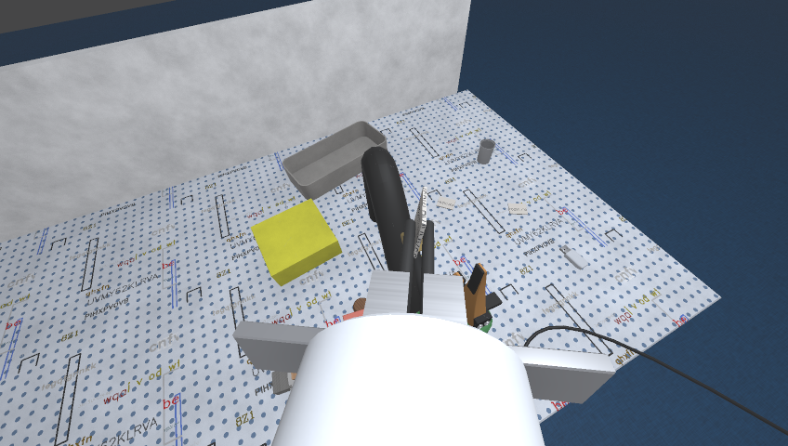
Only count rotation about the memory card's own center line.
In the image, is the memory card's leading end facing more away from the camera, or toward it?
away
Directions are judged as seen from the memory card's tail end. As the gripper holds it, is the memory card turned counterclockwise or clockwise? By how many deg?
clockwise, 9°
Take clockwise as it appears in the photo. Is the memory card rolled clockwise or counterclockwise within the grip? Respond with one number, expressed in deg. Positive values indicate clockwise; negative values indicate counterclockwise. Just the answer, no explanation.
9
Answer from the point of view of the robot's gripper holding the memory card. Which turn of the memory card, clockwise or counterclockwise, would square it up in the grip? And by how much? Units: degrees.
counterclockwise, 9°
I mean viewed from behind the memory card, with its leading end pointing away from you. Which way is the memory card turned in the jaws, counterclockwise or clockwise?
clockwise
